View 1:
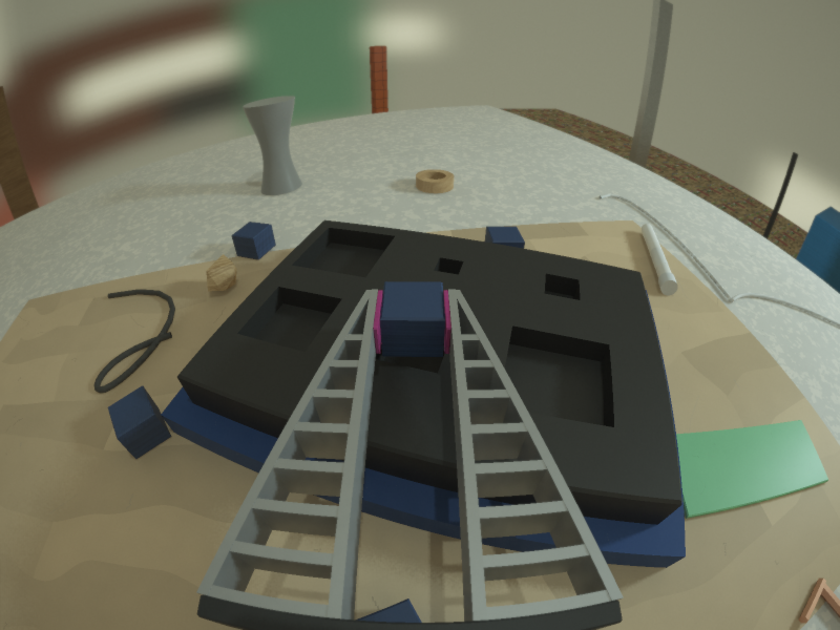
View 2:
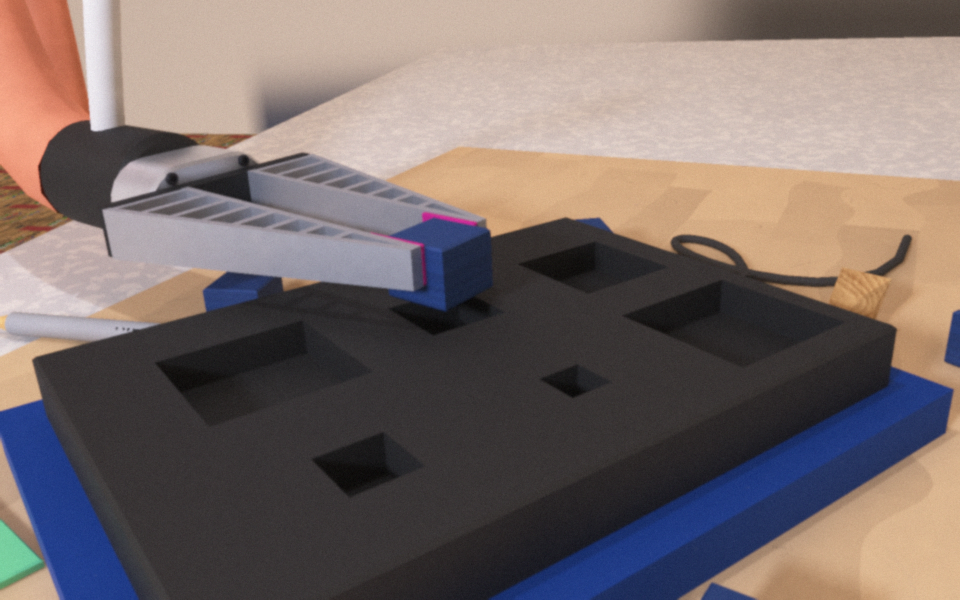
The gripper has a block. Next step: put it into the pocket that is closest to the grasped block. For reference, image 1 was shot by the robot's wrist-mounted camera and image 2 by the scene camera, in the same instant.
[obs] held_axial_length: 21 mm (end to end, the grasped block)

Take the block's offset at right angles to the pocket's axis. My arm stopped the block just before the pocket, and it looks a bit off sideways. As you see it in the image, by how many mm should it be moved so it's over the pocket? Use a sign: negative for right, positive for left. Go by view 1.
-0.8 mm
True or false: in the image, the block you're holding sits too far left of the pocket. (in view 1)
True
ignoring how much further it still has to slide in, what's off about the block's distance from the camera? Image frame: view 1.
it's too close
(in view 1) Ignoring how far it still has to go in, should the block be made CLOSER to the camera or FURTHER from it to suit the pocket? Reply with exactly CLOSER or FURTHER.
FURTHER
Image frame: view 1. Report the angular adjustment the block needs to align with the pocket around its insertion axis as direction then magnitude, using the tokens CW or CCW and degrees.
CW 17
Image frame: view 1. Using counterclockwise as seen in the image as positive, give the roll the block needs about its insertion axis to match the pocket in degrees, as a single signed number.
-17
